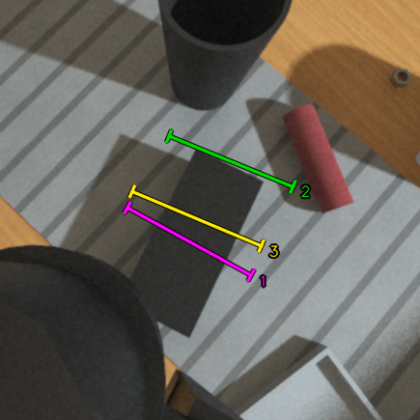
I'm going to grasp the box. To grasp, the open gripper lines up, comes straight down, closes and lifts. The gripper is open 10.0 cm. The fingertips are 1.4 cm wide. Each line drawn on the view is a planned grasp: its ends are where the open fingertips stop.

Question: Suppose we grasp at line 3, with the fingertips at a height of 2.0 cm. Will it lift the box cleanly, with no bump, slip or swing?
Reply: Yes
